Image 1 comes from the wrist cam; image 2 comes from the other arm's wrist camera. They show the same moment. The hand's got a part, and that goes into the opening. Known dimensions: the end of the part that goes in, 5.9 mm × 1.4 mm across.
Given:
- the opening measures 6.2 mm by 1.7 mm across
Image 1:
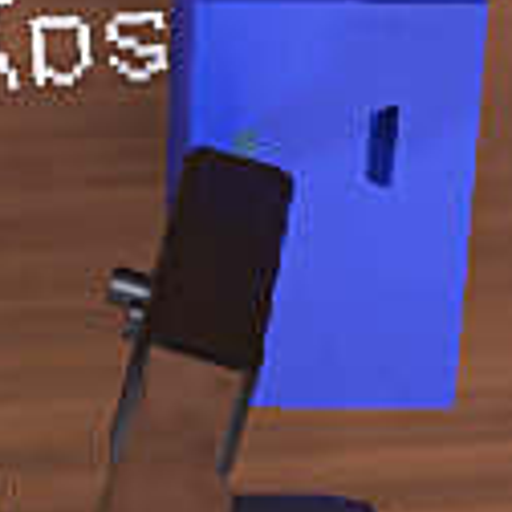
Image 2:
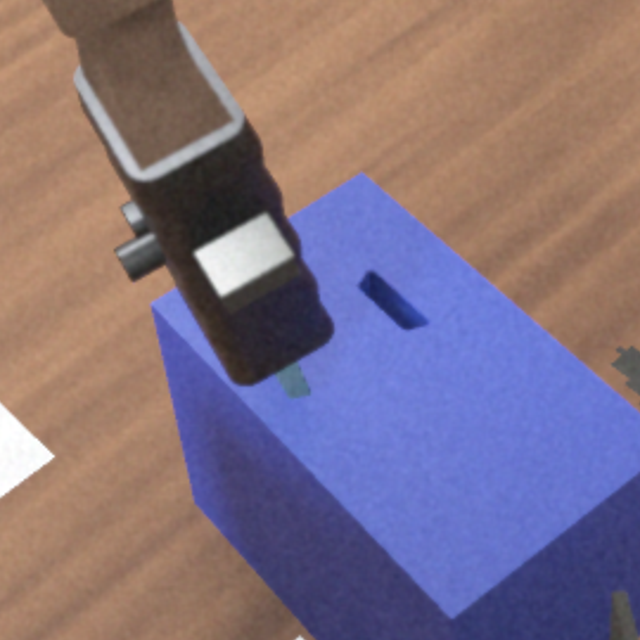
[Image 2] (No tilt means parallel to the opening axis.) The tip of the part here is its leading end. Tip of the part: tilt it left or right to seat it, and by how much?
Left by 9°
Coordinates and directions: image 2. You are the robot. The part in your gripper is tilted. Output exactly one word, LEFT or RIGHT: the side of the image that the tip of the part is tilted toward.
RIGHT
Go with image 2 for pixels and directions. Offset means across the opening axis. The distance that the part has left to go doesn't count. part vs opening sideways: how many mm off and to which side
7.5 mm, left
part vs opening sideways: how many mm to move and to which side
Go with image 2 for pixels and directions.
7.5 mm, right
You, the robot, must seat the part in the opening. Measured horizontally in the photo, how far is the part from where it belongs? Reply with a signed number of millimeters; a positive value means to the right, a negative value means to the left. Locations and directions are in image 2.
-7.5 mm
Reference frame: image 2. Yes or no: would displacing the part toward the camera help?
No
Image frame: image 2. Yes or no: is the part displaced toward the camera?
Yes
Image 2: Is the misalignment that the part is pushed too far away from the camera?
No
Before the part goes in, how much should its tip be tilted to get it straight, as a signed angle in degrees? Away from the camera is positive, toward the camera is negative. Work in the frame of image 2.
-5°
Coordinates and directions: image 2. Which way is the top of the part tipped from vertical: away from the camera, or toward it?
toward
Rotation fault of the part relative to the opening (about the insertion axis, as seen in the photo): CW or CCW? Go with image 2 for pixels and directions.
CW
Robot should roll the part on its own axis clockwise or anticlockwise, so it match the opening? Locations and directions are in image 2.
anticlockwise
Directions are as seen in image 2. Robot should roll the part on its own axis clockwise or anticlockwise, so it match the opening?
anticlockwise
